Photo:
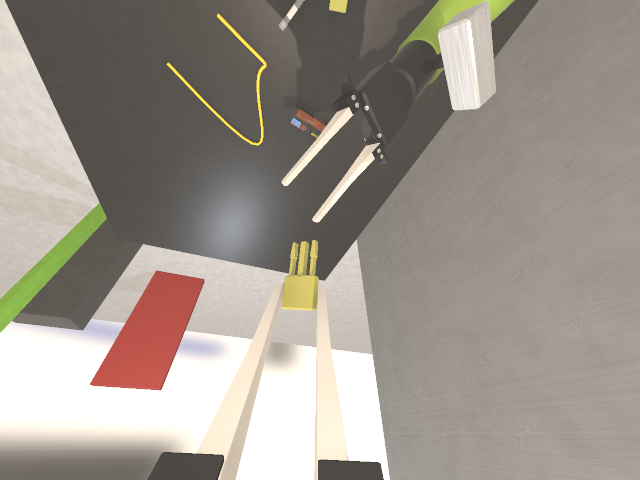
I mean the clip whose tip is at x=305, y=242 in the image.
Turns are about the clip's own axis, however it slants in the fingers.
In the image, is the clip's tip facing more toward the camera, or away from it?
Away
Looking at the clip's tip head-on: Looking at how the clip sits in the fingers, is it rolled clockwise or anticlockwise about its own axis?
Clockwise
